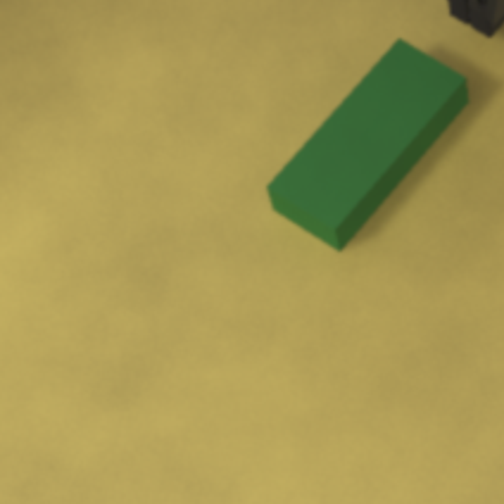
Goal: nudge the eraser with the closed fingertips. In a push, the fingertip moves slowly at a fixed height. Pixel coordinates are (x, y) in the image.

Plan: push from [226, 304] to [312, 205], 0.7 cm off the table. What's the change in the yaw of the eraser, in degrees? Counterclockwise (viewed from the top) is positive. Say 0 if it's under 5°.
0
